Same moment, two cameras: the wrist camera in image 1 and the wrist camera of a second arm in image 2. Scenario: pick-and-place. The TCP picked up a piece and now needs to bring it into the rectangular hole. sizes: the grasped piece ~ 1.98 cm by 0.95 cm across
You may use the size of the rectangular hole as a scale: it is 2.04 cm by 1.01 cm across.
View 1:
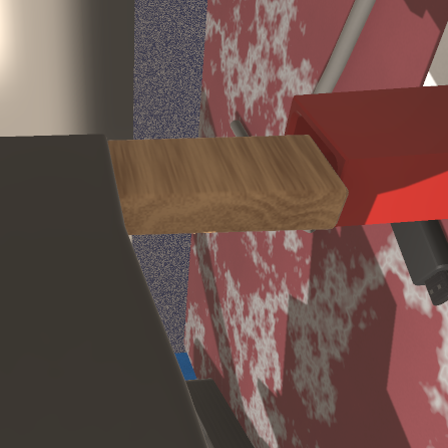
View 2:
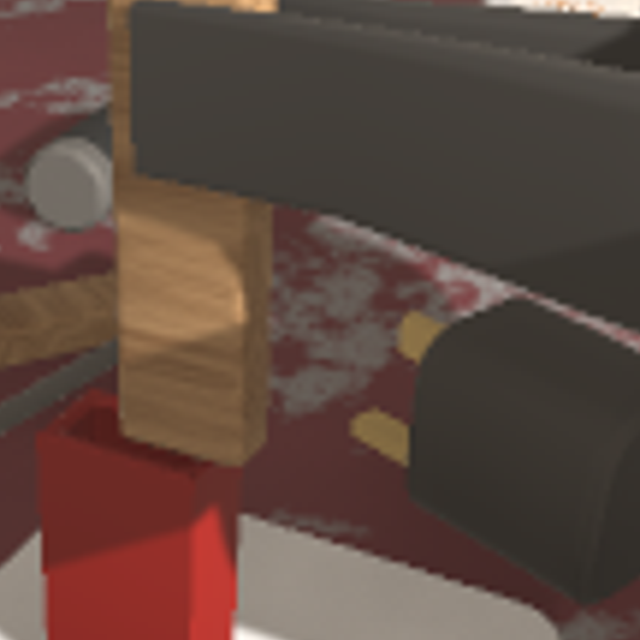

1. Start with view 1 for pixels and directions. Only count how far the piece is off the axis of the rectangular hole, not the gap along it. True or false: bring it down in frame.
False

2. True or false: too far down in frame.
True

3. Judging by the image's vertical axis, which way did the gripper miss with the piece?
Down

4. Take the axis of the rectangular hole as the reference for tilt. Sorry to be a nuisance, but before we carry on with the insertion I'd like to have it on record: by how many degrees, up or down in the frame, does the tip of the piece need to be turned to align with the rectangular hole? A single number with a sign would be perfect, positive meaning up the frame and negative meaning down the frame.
+2.3°

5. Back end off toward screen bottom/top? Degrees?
Toward screen top, 2.3°

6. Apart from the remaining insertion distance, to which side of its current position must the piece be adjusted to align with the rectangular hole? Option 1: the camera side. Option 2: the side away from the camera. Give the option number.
2

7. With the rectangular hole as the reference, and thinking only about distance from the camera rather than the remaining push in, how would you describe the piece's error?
Closer to the camera than the target
